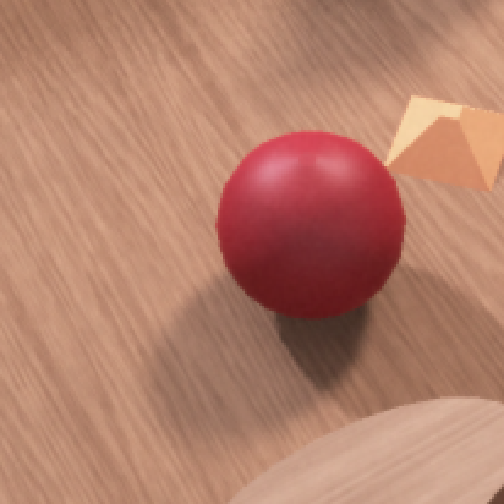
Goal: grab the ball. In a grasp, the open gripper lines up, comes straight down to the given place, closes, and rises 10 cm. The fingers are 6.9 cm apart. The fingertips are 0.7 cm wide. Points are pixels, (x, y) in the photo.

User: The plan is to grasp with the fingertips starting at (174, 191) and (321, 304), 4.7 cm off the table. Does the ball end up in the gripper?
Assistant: No
